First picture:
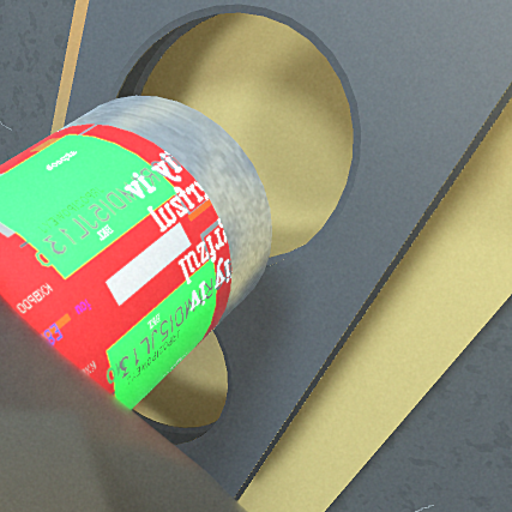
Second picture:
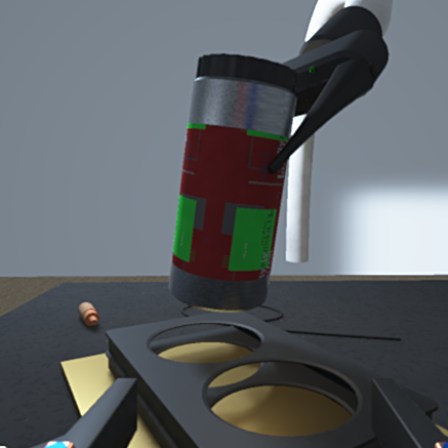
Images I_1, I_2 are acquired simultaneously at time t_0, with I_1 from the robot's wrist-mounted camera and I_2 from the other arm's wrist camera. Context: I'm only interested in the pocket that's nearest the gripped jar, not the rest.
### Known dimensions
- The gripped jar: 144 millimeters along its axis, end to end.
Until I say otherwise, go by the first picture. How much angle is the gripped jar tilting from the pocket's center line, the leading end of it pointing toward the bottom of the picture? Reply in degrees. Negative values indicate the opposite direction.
-8
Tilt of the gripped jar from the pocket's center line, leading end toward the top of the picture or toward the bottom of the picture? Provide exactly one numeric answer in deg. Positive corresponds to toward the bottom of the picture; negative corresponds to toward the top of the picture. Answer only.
-8
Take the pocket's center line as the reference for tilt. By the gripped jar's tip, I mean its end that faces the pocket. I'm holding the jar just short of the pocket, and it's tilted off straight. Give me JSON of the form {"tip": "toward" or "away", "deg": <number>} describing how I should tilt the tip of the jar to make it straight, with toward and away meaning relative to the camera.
{"tip": "away", "deg": 5}
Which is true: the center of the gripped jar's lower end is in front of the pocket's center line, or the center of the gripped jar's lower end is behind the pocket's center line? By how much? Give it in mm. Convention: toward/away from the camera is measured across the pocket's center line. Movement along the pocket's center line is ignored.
1.6 mm behind
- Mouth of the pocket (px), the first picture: [209, 156]
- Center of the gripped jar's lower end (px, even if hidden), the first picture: [154, 214]
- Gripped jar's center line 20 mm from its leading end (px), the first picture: [109, 249]
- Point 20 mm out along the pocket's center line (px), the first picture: [171, 173]
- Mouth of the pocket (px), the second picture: [206, 338]
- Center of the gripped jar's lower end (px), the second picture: [217, 293]
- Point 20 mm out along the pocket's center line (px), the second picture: [206, 309]
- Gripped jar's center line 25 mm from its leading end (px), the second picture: [222, 256]
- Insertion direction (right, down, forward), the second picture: [-0.01, 1.00, 0.02]
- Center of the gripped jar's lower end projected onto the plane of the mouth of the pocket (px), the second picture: [217, 340]
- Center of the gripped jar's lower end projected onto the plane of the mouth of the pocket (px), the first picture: [215, 183]
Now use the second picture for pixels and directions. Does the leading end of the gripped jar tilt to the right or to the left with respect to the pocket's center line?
Left
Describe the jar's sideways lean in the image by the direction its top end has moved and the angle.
Right, 7°
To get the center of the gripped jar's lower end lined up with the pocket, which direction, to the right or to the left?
Left
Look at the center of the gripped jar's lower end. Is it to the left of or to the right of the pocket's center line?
Right
